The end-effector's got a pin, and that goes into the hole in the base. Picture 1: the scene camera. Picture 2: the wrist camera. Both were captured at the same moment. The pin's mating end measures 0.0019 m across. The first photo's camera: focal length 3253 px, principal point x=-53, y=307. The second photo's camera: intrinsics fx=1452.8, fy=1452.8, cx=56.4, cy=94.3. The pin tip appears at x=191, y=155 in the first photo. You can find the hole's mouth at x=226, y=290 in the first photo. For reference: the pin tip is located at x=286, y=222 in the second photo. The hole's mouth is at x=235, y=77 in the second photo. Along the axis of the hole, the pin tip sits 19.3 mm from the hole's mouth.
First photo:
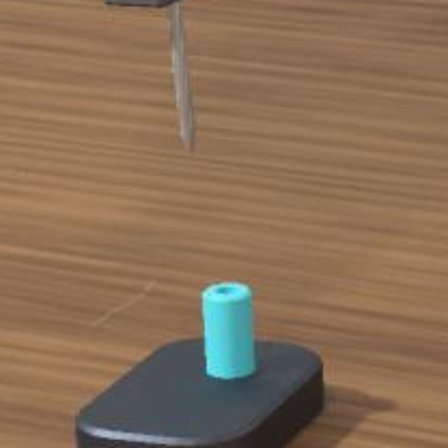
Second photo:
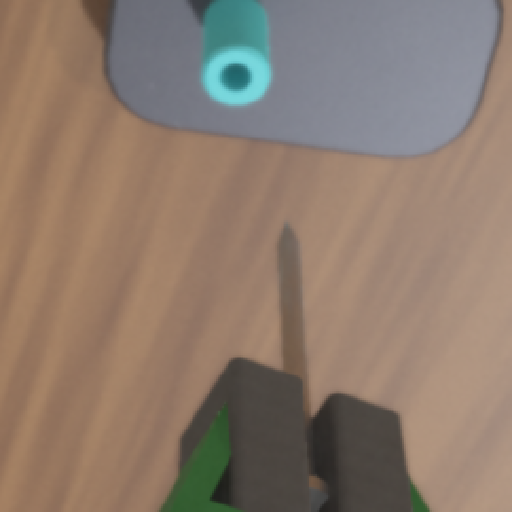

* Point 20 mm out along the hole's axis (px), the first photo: x=219, y=141
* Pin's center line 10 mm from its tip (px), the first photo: x=182, y=79
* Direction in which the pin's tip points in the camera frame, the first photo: [0.14, 0.95, 0.29]
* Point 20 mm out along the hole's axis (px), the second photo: x=236, y=199
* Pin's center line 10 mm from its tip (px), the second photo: x=291, y=305
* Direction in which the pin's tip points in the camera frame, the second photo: [0.10, -0.55, 0.83]
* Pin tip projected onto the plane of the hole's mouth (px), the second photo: x=279, y=102
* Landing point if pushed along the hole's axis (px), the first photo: x=199, y=299

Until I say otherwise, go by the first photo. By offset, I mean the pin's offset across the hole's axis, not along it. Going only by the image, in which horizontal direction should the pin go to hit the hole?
Rightward

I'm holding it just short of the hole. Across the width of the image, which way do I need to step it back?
To the right.

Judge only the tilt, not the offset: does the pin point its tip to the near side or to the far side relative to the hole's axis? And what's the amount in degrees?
1° to the near side

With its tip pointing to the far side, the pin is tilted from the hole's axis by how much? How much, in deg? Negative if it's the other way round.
-1

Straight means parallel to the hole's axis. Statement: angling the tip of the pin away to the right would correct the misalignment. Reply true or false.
false

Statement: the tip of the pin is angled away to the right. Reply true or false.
true

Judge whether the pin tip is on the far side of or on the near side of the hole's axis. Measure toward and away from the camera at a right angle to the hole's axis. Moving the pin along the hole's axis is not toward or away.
Near side

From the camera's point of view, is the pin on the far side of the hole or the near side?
The near side
